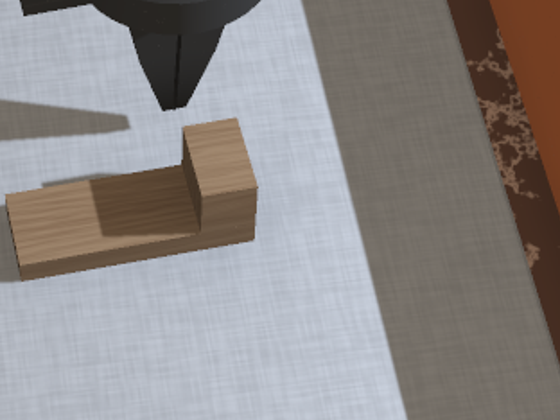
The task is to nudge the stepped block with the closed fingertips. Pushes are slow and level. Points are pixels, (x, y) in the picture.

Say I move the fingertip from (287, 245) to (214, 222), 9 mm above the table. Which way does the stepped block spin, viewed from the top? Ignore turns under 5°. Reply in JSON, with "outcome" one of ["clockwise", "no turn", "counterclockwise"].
{"outcome": "counterclockwise"}
